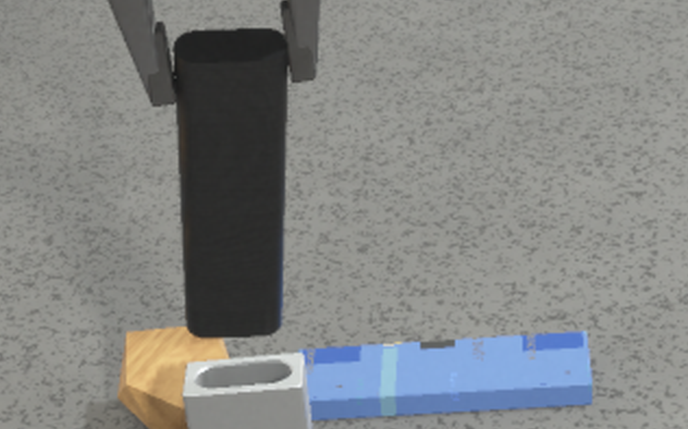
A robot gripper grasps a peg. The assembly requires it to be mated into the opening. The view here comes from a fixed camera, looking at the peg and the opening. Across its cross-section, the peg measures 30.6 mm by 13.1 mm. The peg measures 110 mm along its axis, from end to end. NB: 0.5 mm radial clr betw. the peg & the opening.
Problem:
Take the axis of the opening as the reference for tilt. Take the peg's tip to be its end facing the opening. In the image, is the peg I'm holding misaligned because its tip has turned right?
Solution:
No
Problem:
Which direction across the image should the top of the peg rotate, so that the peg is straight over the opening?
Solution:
Left
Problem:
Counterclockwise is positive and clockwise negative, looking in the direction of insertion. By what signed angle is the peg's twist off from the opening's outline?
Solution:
+4°
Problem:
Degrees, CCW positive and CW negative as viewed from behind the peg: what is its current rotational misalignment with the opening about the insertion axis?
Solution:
4°
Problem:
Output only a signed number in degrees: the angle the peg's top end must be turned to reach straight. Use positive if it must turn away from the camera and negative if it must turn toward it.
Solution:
20
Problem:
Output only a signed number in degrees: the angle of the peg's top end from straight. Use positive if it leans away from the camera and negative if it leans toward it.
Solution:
-20
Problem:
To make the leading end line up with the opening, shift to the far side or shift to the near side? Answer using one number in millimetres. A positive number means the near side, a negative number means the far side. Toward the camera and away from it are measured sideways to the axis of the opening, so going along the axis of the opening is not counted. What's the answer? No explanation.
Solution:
-3.8
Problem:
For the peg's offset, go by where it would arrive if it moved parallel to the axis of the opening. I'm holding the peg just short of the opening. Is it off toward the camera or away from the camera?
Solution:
It's off toward the camera.
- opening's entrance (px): (243, 373)
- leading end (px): (233, 321)
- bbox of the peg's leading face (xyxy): [186, 305, 281, 338]
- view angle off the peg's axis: 41°
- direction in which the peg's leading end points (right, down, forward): [0.01, 0.55, 0.83]
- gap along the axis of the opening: 21.4 mm
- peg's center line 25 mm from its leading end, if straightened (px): (223, 250)
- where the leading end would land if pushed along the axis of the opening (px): (242, 379)
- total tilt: 21°
